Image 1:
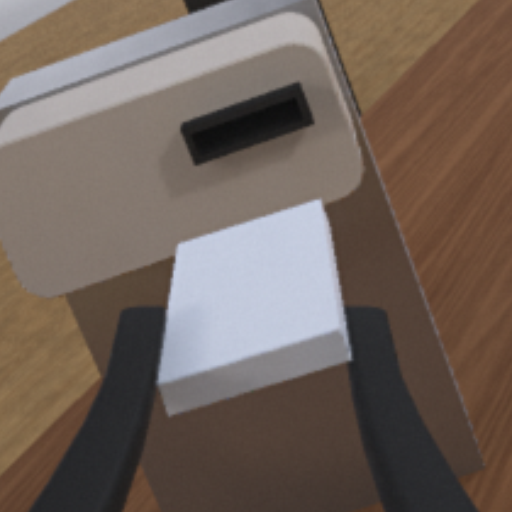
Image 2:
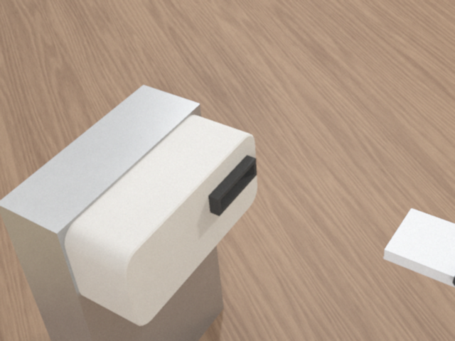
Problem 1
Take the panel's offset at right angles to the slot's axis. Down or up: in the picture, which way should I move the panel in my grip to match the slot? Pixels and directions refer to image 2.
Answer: down

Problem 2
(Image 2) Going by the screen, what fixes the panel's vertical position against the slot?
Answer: Bring it lower

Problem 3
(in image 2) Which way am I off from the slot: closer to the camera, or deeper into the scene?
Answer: Closer to the camera.

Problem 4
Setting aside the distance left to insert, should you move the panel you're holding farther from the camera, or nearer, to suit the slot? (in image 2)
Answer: Farther
